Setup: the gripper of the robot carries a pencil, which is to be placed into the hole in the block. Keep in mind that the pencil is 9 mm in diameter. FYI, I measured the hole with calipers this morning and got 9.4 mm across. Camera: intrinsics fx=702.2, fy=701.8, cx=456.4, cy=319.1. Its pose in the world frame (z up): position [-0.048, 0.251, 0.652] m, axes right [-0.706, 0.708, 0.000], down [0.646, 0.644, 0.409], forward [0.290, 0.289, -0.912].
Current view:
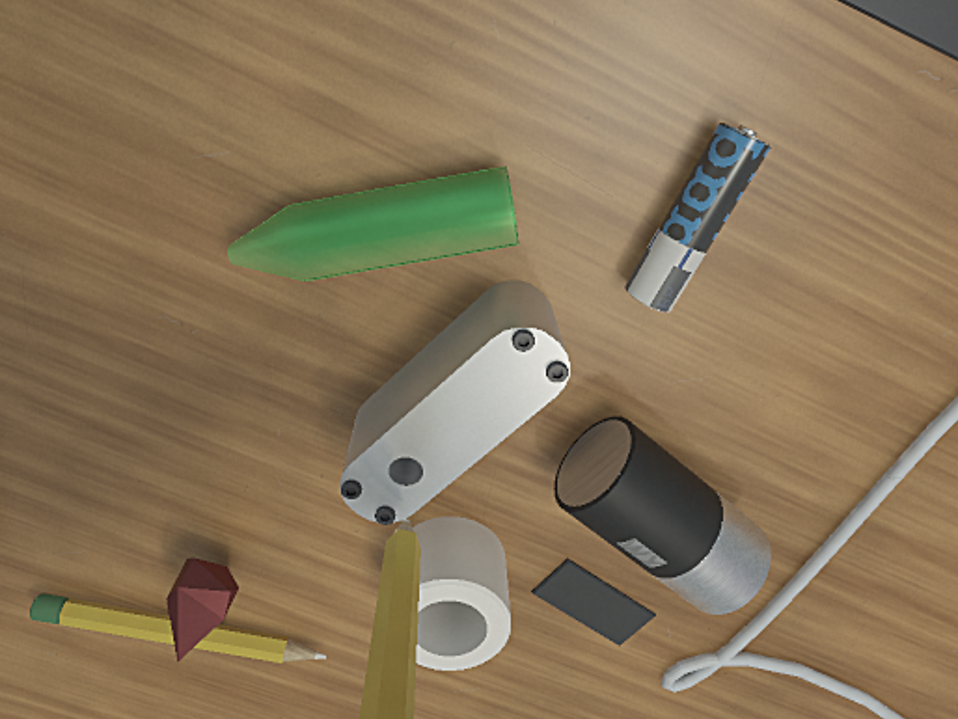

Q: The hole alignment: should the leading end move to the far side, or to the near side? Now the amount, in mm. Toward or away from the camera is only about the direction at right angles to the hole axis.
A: 12 mm to the near side
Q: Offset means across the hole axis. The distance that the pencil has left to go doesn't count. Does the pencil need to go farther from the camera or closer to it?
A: Closer to the camera, by 12 mm.
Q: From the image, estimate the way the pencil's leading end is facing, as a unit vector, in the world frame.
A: [0.22, 0.17, -0.96]
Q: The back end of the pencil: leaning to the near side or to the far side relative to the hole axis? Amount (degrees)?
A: 16 degrees to the near side
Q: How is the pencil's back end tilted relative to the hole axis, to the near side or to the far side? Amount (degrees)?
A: 16 degrees to the near side
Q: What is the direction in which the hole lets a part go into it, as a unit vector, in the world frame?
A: [0.00, 0.00, -1.00]
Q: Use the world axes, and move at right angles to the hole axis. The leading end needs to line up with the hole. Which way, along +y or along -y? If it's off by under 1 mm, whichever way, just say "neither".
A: -y
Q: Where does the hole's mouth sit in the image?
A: [405, 471]
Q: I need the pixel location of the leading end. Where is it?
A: [406, 519]
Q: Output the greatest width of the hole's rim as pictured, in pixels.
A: 35
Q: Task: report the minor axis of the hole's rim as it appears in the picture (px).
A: 28
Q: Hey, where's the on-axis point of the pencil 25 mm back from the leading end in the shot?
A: [401, 564]
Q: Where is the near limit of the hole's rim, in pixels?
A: [407, 457]
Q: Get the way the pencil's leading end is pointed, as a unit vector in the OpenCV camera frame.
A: [-0.03, -0.14, 0.99]
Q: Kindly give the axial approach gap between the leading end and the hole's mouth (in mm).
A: 5
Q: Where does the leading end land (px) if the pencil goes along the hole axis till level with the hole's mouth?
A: [407, 507]
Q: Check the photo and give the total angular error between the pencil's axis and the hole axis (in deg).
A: 16
